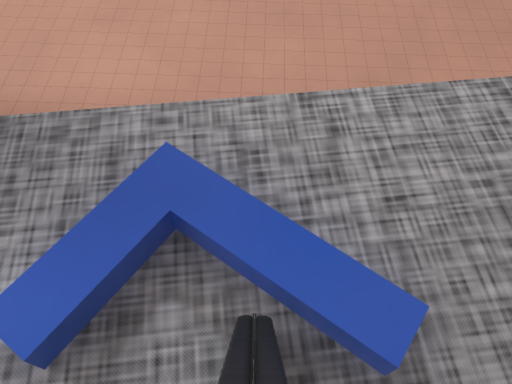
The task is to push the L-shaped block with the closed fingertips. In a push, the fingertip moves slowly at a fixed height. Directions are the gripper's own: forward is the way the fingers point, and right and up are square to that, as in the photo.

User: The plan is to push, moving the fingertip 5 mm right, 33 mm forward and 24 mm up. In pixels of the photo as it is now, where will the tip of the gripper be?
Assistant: [268, 221]

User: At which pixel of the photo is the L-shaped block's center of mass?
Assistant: [201, 253]

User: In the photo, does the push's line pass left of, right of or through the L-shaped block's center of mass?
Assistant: Right of it

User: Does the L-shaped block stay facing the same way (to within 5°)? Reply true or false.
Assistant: false
